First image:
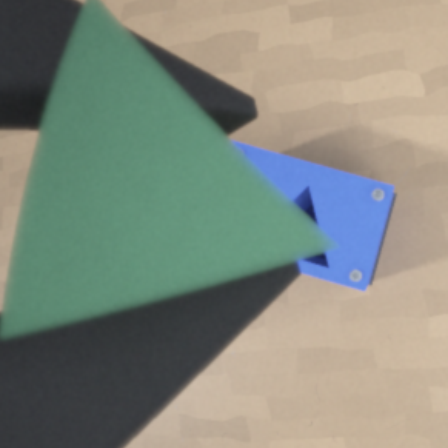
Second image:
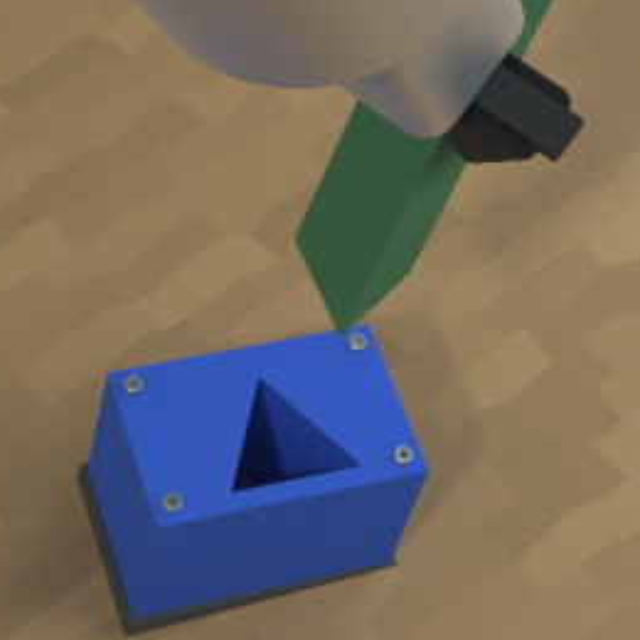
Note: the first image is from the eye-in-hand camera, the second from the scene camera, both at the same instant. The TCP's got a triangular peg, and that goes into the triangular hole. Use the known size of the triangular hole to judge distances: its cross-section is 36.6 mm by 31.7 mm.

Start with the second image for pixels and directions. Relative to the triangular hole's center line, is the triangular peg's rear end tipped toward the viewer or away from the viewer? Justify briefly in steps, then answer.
Tip at x=348, y=282
50 mm back along its center line: x=413, y=149
If it were straight, that would be at x=390, y=156
The difference has a component of 14.8 px away from the viewer
At about 3.38 px/mm, that's 14.8 / 3.38 = 4.4 mm
Its rear end leans asin(4.4 / 50) = 5° that way, so its tip points toward the viewer
Answer: away
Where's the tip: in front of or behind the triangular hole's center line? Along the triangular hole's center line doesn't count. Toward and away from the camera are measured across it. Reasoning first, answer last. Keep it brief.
Tip at x=348, y=282, triangular hole at x=284, y=444
Gap along the axis ≈ 68.2 mm
Pushed straight in, it lands at x=298, y=429
Its miss has a component of 18.2 px away from the viewer
Scale that way ≈ 3.25 px/mm
Offset = 18.2 / 3.25 = 5.6 mm
Answer: behind
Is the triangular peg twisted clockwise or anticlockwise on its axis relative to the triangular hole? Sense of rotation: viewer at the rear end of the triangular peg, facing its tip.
anticlockwise
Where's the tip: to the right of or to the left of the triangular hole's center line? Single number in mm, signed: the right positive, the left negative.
2.3
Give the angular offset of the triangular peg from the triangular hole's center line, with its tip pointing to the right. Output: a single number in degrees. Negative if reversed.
-5
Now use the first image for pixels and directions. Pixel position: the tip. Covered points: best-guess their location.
x=272, y=222
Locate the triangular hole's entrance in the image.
x=295, y=232
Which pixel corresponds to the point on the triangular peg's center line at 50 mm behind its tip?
x=247, y=217
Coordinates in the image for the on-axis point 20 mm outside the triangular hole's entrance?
x=285, y=231
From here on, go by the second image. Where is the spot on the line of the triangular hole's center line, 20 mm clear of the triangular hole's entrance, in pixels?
x=297, y=403
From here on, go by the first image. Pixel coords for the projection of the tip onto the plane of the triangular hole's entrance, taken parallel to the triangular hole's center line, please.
x=308, y=228
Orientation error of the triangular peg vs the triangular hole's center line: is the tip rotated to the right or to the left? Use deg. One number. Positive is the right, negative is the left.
-7
